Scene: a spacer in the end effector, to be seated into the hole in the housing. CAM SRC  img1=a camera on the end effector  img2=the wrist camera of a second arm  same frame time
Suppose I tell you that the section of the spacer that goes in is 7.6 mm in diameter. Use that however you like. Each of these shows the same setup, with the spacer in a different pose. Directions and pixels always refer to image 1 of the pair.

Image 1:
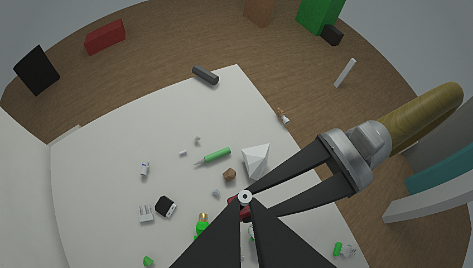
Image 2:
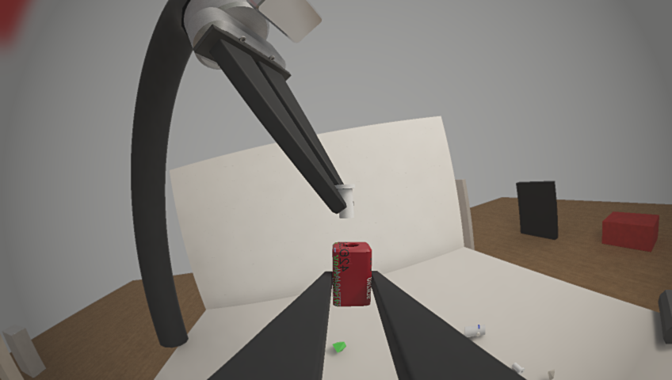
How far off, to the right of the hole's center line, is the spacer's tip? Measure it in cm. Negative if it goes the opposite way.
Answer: 0.41
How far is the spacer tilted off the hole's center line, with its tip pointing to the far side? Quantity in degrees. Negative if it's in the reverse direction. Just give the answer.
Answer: 3
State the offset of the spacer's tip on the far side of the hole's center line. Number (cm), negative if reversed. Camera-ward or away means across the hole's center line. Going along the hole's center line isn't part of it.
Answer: -0.04
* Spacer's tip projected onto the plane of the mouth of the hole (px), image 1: (243, 206)

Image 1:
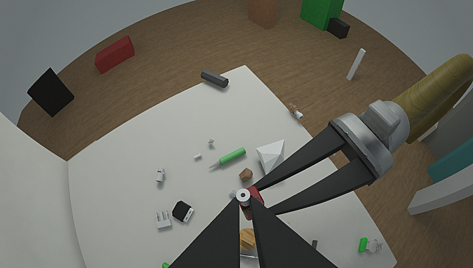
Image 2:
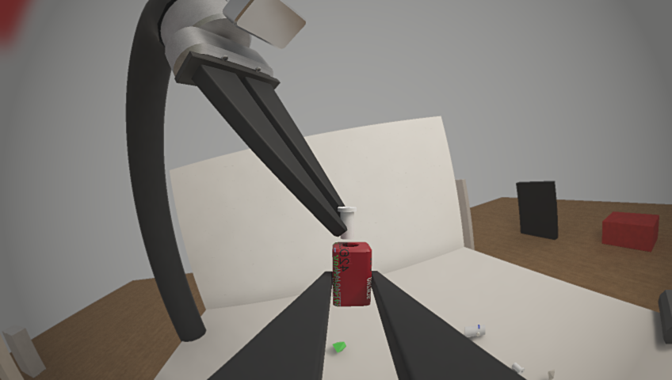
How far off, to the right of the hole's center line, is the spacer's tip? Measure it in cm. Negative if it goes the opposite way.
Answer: -0.29
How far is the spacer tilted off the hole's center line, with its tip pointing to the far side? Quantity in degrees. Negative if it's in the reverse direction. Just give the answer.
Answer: 0
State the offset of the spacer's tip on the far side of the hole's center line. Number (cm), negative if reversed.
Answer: -0.21
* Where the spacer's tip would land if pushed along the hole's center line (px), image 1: (245, 203)

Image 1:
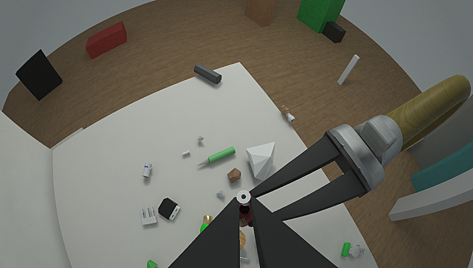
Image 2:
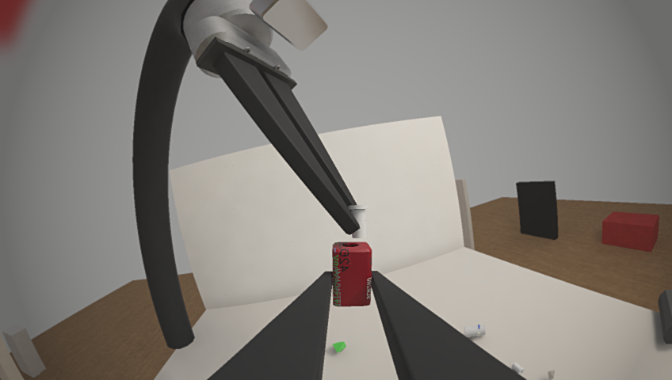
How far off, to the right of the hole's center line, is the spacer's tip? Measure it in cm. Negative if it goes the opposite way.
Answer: 0.08
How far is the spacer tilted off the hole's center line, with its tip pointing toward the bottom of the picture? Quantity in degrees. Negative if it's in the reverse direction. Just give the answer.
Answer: -4
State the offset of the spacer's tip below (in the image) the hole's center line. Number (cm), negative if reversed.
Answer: -0.53
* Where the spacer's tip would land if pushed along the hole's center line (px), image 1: (245, 203)

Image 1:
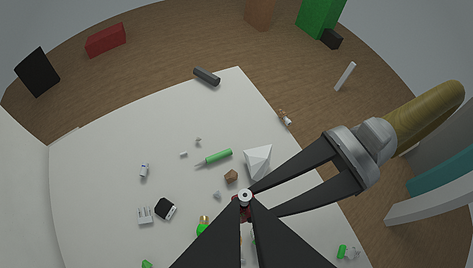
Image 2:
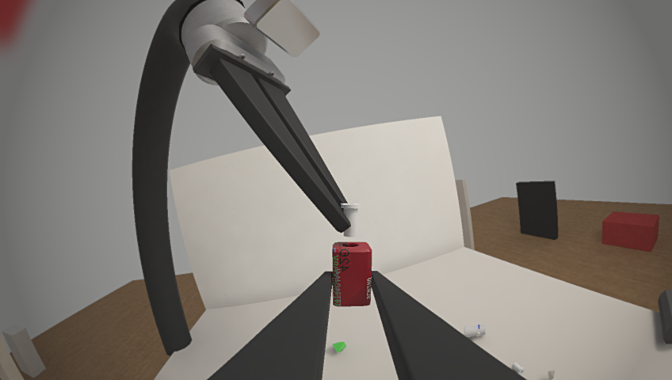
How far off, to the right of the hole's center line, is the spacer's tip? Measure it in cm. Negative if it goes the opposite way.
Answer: 0.00
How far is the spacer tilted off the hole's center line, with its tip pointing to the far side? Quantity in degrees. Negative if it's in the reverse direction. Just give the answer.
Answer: 0
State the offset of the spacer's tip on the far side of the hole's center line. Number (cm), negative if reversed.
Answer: 0.00
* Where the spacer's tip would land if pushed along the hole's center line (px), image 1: (244, 203)
